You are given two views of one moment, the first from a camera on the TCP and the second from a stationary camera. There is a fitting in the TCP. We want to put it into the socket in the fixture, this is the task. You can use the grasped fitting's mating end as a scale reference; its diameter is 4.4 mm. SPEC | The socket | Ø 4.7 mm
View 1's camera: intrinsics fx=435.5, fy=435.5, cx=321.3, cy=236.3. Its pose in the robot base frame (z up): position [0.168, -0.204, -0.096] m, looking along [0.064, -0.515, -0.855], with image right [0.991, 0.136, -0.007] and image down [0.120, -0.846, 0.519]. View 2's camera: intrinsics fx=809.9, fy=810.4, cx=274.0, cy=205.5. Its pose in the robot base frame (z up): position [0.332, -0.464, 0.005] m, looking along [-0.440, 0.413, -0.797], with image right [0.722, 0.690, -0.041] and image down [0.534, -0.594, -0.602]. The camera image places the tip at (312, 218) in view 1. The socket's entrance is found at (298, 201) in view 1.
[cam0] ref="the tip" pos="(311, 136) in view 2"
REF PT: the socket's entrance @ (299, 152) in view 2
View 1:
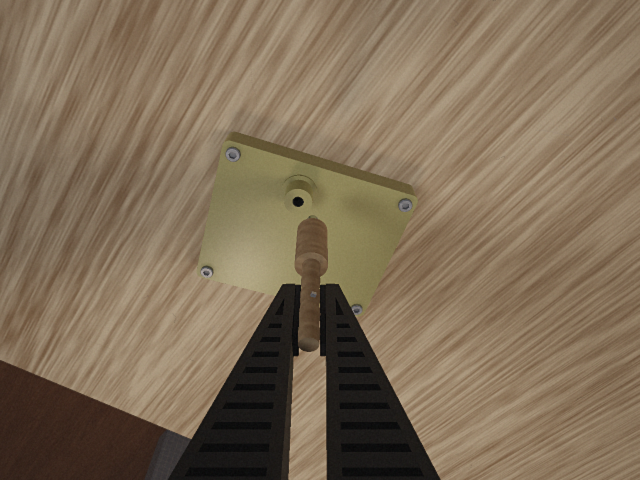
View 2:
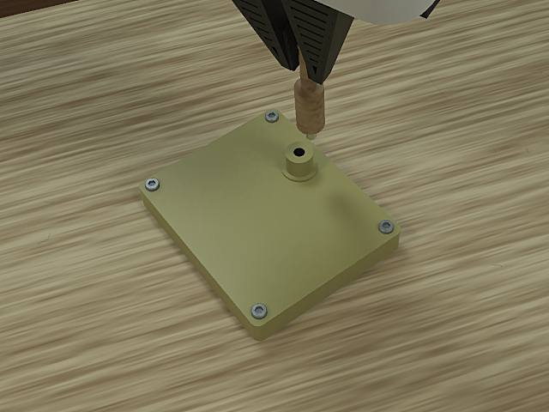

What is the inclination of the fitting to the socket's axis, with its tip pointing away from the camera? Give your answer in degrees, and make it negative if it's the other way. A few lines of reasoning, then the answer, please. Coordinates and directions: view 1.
If it were straight, the fitting would be seen about 29° from end-on
It's seen about 32° from end-on
Its rear end leans 32 - 29 = 3° further from the camera, so its tip points nearer to the camera
So: -3
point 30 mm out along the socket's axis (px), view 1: (293, 236)
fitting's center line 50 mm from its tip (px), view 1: (310, 301)
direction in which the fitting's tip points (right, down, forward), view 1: [0.00, -0.57, 0.82]
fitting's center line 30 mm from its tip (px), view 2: (308, 89)
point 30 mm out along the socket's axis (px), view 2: (298, 105)
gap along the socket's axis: 15.0 mm
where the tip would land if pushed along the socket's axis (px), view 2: (311, 159)
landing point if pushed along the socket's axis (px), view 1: (313, 202)
